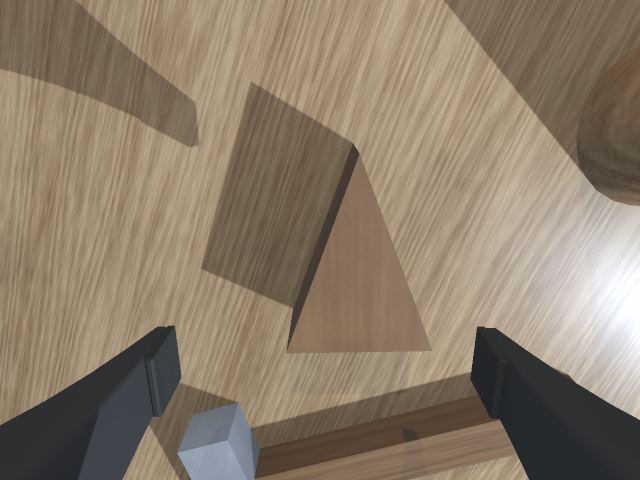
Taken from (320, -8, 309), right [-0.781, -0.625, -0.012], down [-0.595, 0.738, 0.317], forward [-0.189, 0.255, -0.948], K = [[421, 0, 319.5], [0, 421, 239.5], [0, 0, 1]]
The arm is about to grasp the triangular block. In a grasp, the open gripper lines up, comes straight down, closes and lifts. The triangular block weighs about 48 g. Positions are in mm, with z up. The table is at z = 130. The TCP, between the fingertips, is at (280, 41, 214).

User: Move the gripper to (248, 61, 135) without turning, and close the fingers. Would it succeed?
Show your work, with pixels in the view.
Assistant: Open fingertips: (269, 323) and (434, 323)
Their height above the table: 5 mm
Way in: clear.
The fingers overlap it by 32 mm from their tips.
Width at the pads: 56 mm
Once gripped, the pads press on it head-on.
Weight: about 48 g
Center of mass: (355, 273), 25 mm horizontally from the middle of where it's gripped
The pads can hold that.
Answer: Yes
